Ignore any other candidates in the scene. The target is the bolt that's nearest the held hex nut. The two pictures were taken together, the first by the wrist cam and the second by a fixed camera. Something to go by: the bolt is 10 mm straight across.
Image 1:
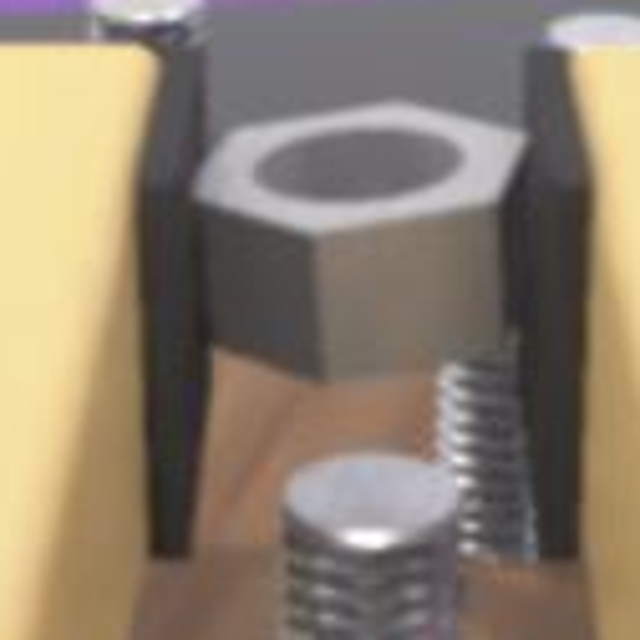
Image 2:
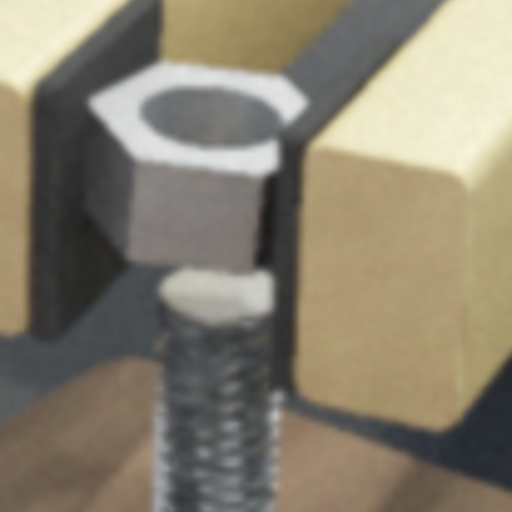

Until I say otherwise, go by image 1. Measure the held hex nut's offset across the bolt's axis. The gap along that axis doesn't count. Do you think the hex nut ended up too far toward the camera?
No
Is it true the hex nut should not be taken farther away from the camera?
Yes
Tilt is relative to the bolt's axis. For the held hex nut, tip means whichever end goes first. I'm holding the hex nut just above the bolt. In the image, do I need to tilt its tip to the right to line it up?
No
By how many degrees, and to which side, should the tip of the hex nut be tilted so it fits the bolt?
4° to the left
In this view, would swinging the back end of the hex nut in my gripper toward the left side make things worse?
Yes
